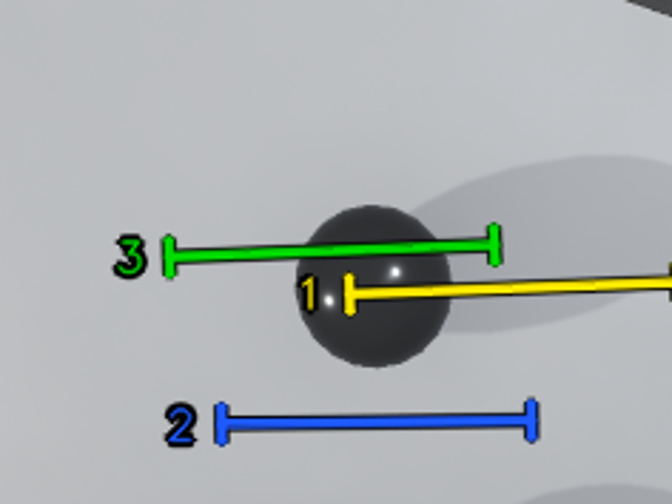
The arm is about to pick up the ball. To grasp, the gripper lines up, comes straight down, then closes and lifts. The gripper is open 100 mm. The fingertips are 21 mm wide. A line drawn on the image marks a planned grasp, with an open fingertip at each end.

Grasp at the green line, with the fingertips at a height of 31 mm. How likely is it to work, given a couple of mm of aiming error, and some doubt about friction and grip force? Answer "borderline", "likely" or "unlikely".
likely
